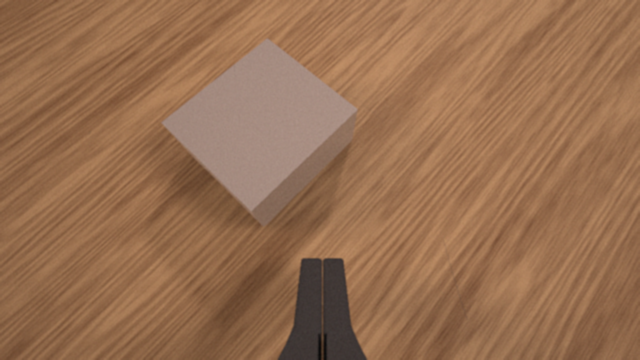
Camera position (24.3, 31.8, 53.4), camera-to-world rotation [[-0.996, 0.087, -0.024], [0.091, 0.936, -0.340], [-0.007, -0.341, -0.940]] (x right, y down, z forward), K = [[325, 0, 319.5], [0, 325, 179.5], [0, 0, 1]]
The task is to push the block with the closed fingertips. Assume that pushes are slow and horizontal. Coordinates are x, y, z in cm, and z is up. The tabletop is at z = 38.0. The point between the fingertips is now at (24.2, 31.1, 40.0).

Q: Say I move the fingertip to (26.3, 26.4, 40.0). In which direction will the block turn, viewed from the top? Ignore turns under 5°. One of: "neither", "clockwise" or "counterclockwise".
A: clockwise

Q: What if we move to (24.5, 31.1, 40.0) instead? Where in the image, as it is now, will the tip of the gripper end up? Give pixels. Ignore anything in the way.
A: (316, 279)
